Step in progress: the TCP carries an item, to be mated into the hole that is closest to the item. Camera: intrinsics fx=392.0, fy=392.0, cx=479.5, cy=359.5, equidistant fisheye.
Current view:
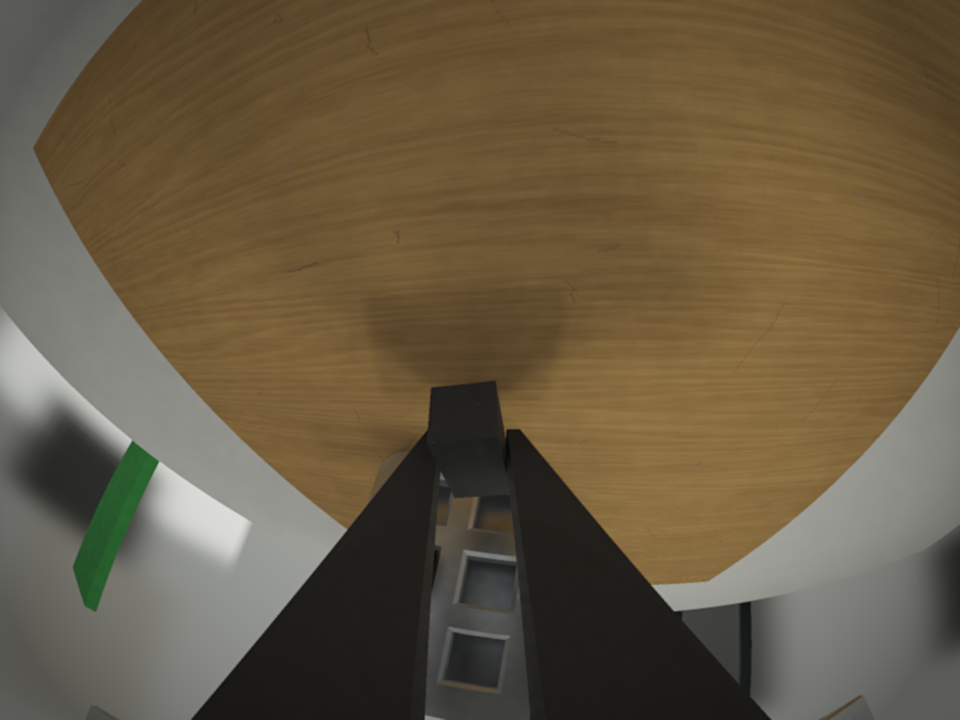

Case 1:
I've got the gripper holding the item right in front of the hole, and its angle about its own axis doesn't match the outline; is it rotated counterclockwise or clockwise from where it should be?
It's rotated 11° counterclockwise from where it should be.
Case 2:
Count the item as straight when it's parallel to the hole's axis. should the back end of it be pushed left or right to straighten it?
right
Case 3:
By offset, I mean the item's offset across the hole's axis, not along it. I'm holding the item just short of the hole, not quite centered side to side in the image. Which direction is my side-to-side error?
Leftward.
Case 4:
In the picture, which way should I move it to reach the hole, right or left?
right
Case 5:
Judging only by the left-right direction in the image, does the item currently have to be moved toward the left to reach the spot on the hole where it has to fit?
No
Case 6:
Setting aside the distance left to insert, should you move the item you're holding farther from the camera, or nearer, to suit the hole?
Farther
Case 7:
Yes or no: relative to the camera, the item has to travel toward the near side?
No
